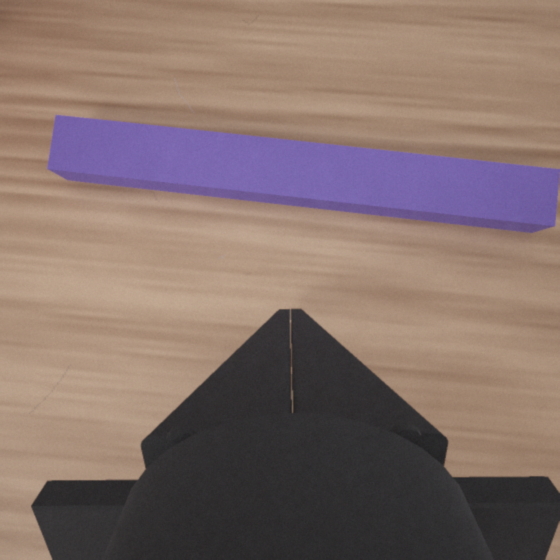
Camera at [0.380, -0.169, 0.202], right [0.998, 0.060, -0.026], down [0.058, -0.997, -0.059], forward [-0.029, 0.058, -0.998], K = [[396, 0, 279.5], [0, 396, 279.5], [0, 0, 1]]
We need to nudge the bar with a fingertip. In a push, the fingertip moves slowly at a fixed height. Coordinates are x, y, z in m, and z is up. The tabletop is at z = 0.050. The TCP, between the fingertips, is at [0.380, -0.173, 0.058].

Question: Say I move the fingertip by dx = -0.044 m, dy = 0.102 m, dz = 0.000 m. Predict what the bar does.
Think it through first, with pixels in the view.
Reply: The push goes from [290, 313] to [191, 40].
In the view, it goes mostly up.
The center of mass is at [298, 175].
The push's line passes left of the center of mass.
Pushing up, left of the center of mass, turns it clockwise.
Answer: It slides, and turns clockwise by about 30° (seen from above).

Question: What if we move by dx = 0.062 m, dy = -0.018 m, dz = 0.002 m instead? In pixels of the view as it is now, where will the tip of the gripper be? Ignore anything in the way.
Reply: [462, 374]

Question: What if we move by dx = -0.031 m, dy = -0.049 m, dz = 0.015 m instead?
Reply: [186, 461]
